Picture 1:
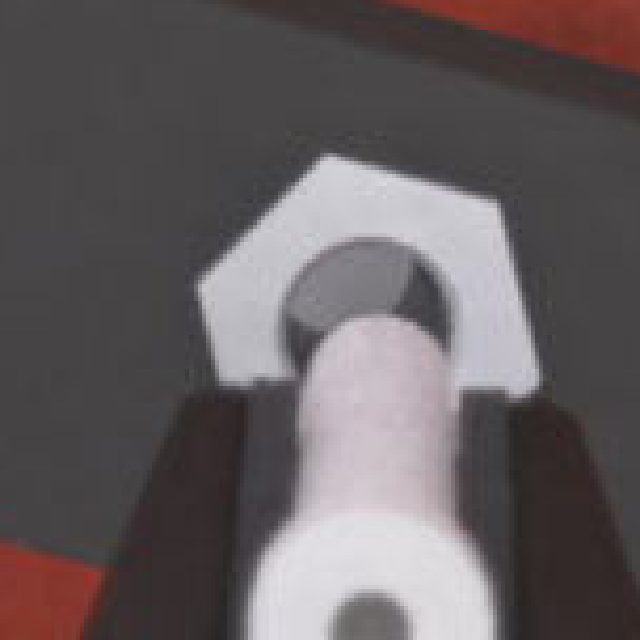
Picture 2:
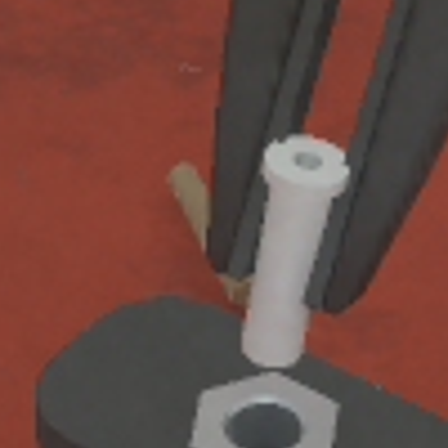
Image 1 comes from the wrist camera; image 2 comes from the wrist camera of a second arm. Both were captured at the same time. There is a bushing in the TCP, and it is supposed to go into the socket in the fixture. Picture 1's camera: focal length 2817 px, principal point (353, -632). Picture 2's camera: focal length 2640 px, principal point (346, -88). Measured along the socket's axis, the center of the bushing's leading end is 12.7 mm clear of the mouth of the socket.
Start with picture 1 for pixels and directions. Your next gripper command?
Swing the bushing's back end 6 deg to the right and 5 deg toward the top of the picture, pivoting on its leading end. Move the bushing 0.7 mm to the right. Then guide it straight in.

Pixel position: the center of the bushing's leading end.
(379, 389)

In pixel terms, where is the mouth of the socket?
(369, 333)

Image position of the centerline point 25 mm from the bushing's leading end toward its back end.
(371, 613)

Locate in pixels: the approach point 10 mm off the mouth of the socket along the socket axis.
(389, 383)

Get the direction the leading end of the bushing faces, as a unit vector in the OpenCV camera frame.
[0.02, 0.00, 1.00]

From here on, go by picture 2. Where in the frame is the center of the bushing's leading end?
(271, 347)

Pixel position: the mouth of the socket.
(264, 424)

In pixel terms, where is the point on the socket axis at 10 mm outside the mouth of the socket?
(266, 361)

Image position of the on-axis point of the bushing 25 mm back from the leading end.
(305, 173)

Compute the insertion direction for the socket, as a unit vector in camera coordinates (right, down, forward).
[-0.03, 0.85, 0.53]

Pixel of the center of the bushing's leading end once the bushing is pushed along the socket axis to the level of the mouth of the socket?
(269, 428)

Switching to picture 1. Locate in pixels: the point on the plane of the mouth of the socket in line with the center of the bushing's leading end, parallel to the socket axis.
(356, 326)
